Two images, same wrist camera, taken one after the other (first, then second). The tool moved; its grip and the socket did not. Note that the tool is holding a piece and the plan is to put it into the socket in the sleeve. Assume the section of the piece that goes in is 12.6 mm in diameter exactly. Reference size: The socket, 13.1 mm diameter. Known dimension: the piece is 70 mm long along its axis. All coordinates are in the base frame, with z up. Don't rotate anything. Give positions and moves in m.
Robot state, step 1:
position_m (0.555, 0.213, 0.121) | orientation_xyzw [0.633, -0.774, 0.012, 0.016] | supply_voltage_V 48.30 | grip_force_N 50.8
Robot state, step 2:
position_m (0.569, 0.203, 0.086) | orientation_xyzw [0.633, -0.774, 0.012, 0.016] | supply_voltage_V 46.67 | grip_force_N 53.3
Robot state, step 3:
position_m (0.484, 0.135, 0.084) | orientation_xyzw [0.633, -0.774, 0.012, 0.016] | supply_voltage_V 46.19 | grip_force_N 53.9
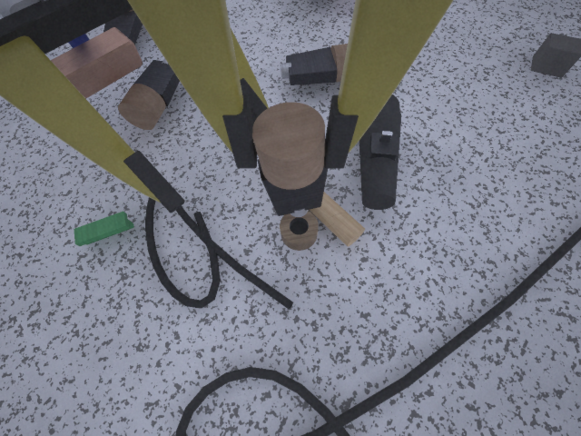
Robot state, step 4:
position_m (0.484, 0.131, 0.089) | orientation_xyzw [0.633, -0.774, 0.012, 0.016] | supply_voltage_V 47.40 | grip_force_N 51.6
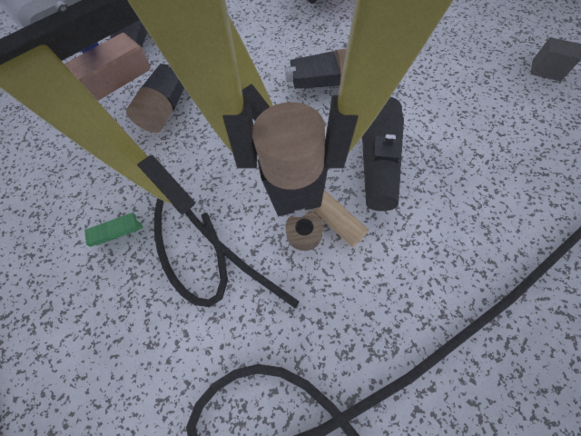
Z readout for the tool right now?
0.089
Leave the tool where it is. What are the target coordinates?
(0.484, 0.131, 0.089)
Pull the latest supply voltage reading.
47.40 V
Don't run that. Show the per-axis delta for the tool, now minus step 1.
(-0.071, -0.082, -0.032)
